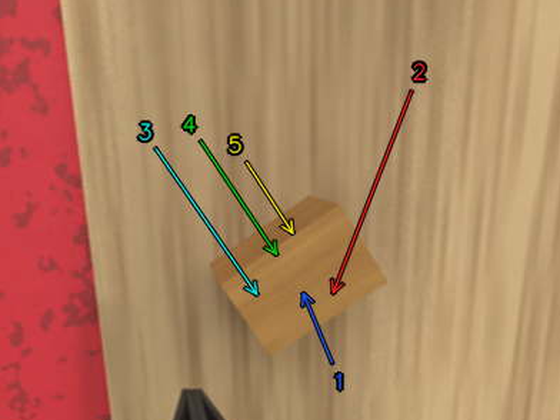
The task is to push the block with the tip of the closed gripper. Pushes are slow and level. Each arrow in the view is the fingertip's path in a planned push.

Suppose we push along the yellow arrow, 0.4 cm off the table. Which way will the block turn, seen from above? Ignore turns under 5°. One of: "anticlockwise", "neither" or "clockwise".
clockwise
